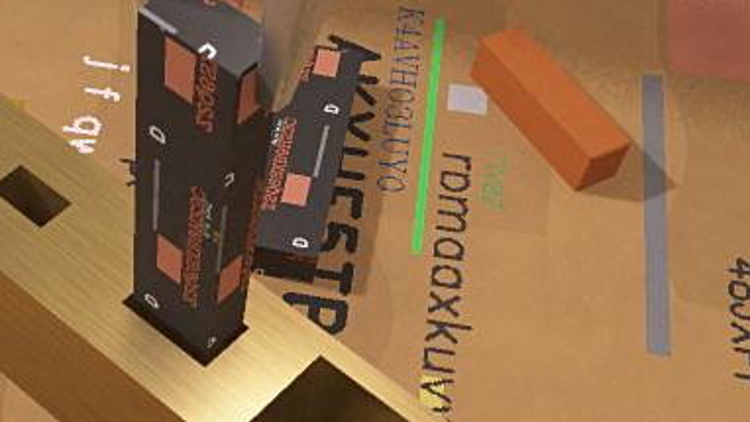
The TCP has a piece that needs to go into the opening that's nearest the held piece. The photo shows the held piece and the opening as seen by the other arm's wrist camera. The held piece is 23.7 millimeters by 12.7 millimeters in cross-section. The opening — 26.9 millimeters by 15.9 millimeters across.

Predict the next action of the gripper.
It's lined up and straight, so guide it straight in.
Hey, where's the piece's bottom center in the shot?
(187,309)
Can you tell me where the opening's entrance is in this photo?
(185,314)
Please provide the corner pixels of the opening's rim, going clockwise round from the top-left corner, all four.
(121,302), (166,264), (250,327), (204,368)
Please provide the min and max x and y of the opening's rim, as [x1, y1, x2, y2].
[121, 264, 250, 368]
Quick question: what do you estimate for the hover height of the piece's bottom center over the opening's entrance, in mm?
1.1
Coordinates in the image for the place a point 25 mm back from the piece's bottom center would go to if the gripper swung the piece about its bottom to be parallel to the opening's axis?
(193,242)
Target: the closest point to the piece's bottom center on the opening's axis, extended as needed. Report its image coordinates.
(185,312)
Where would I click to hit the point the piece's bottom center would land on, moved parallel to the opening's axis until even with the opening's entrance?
(187,312)
